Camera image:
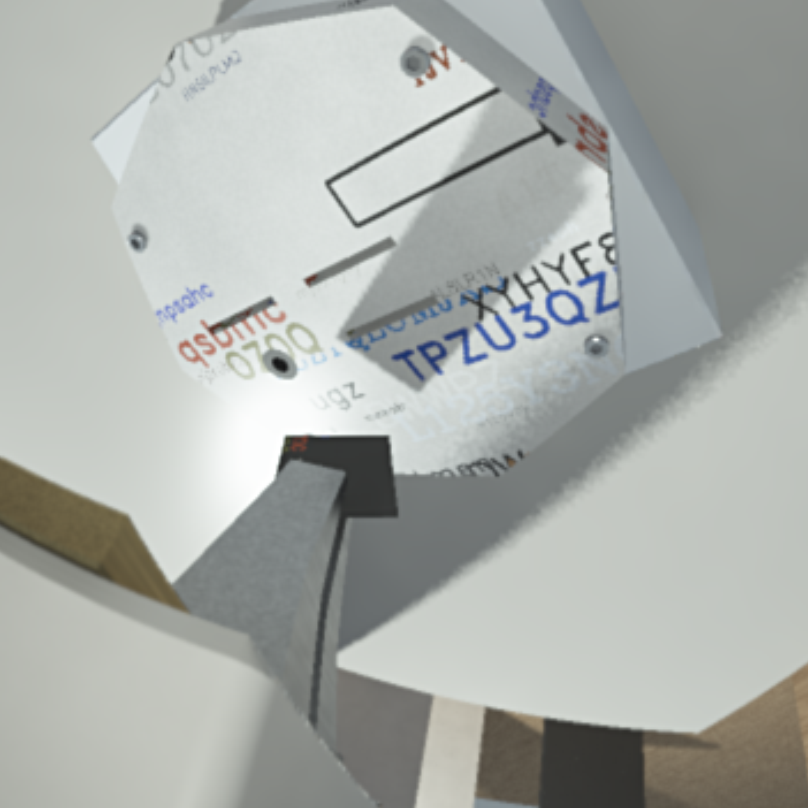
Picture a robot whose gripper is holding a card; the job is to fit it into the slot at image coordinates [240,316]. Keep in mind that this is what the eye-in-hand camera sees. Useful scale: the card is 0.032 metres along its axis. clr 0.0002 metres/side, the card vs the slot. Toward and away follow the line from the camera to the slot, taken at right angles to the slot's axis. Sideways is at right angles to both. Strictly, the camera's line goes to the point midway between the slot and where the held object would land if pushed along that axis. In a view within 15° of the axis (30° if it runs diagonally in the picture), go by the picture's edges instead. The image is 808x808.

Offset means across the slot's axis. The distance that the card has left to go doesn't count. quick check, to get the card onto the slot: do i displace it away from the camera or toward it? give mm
toward the camera, 6 mm

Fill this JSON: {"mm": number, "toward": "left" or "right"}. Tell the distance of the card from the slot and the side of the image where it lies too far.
{"mm": 32, "toward": "right"}

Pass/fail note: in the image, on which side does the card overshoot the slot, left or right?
Right

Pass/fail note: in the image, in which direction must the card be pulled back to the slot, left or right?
Left

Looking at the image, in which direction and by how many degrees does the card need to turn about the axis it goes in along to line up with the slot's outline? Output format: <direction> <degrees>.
counterclockwise 35

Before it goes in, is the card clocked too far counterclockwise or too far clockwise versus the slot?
clockwise

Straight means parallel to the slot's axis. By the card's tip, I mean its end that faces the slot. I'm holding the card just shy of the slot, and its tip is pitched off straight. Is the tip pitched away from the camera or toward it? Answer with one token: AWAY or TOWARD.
AWAY

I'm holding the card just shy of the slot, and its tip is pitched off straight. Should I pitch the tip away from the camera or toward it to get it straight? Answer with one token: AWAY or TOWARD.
TOWARD

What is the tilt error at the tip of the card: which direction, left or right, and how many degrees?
Left, 4°

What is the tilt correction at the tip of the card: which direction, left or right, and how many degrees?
Right, 4°

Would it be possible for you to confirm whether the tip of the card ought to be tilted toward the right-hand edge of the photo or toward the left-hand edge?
It ought to be tilted toward the right-hand edge.
